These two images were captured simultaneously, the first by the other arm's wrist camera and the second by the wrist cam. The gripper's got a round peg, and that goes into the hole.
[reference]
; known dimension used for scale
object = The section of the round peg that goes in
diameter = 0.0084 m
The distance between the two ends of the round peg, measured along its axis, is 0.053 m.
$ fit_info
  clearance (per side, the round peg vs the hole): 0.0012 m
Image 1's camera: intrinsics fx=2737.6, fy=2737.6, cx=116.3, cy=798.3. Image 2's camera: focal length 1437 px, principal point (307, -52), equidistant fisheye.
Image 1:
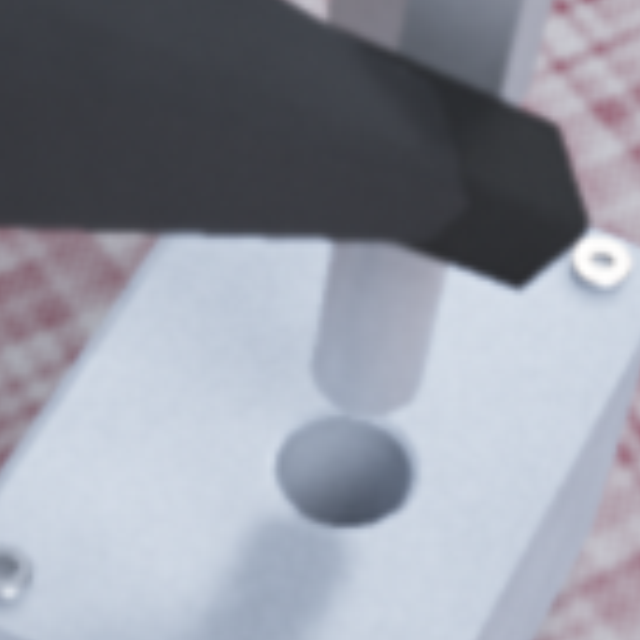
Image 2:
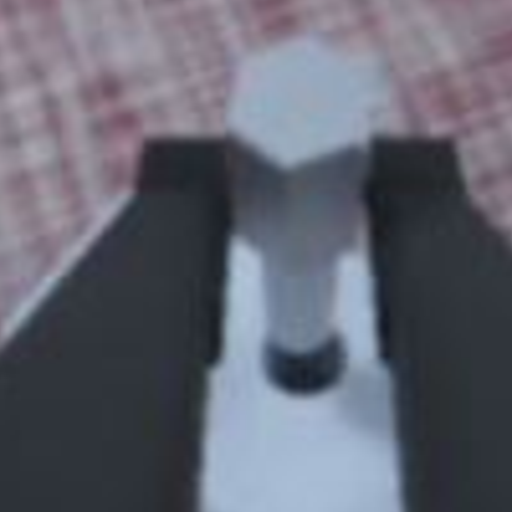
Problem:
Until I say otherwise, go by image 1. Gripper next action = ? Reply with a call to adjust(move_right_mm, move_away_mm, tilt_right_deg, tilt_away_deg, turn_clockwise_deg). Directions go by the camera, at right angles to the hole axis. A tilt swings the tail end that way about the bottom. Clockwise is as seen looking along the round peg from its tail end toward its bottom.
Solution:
adjust(-0.5, -0.2, -1, 2, 0)
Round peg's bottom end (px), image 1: (367, 370)
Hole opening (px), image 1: (344, 466)
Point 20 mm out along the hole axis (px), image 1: (373, 299)
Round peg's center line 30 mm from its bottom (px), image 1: (422, 91)
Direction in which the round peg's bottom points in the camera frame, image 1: [-0.04, 0.46, 0.89]
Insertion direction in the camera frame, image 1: [-0.03, 0.50, 0.87]
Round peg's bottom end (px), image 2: (299, 318)
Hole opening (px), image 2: (303, 355)
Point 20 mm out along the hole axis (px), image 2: (297, 297)
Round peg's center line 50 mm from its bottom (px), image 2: (298, 116)
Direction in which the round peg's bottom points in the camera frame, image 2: [0.00, 0.58, 0.82]
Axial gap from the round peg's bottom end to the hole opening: 11.7 mm
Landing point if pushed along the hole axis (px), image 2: (303, 351)
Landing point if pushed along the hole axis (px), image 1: (350, 465)
